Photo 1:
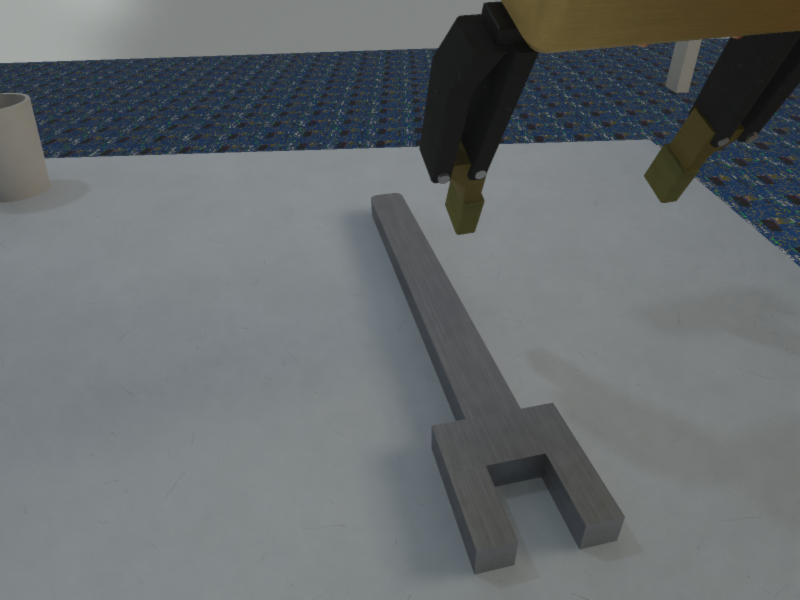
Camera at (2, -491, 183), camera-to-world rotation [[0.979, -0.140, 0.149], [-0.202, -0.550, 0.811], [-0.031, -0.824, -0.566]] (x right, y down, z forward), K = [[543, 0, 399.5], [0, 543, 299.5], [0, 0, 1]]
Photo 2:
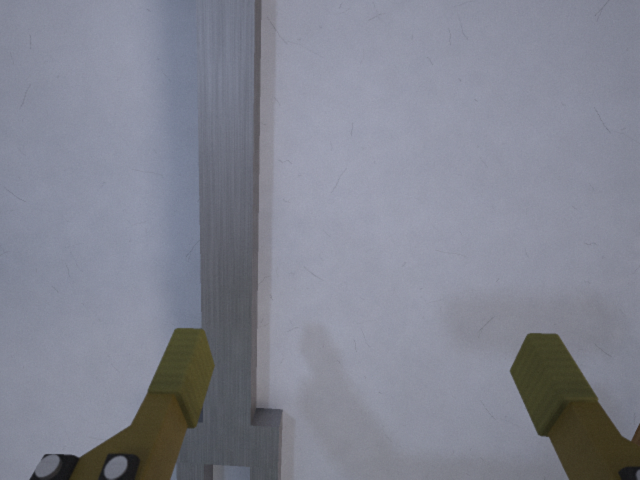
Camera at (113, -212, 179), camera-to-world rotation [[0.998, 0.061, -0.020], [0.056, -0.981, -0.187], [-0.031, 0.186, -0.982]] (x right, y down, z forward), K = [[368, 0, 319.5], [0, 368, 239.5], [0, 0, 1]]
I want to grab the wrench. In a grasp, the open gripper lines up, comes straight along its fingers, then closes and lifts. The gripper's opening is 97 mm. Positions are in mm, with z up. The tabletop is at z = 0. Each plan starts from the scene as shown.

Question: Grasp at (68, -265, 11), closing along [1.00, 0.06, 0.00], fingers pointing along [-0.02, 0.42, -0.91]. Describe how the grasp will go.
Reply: It's held firmly, and lifts cleanly.

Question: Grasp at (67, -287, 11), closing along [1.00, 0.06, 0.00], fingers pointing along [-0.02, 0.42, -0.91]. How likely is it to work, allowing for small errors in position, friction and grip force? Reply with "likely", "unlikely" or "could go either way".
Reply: could go either way

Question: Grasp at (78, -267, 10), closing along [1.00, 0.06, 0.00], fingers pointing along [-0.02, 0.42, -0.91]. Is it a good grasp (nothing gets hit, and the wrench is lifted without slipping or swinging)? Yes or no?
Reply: Yes
